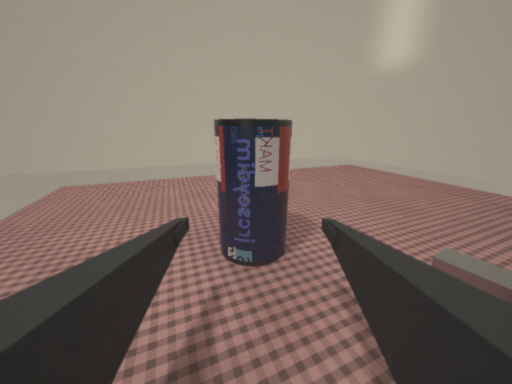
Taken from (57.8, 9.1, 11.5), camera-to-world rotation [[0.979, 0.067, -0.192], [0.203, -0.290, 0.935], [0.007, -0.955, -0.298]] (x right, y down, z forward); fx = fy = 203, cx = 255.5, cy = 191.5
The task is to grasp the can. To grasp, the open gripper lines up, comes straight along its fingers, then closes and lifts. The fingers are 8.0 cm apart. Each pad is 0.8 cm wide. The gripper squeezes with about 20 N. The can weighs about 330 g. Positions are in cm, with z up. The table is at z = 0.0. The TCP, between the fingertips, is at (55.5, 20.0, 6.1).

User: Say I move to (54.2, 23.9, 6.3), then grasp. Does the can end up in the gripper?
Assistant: No.

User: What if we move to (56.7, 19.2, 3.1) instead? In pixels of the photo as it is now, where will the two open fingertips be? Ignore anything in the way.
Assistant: (205, 275) and (337, 275)

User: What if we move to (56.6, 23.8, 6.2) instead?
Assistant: (227, 201) and (332, 202)

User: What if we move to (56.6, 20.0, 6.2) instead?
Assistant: (206, 222) and (341, 223)

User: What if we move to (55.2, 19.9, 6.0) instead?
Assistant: (183, 223) and (315, 224)

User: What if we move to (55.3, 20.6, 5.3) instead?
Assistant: (192, 230) and (316, 230)

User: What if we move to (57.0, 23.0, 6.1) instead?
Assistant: (229, 206) and (339, 207)

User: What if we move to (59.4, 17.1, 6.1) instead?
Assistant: (236, 259) and (420, 260)
